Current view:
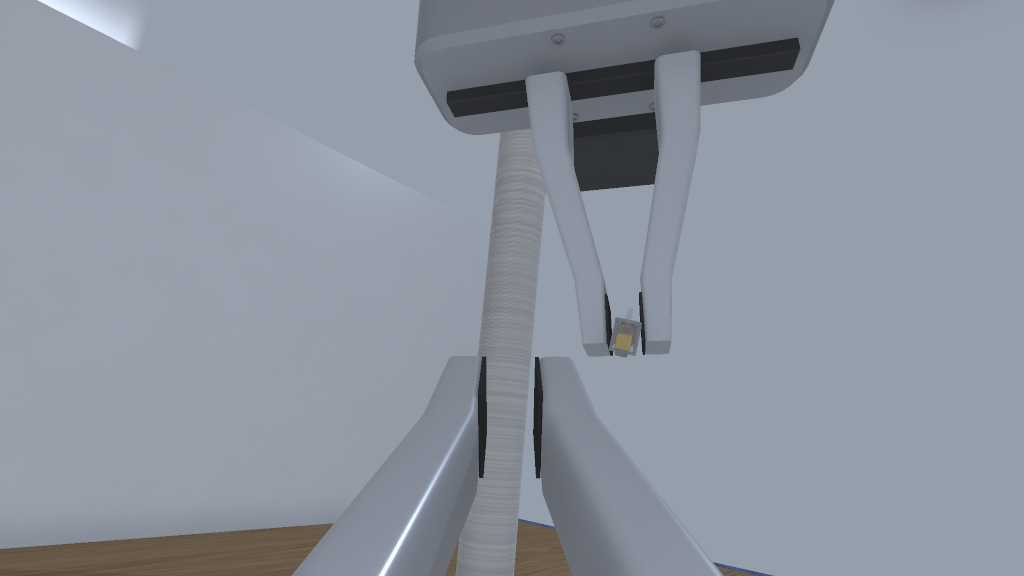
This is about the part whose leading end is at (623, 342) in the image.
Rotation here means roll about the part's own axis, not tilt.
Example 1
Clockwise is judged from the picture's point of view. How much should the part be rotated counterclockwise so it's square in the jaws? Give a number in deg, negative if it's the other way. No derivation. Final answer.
+15
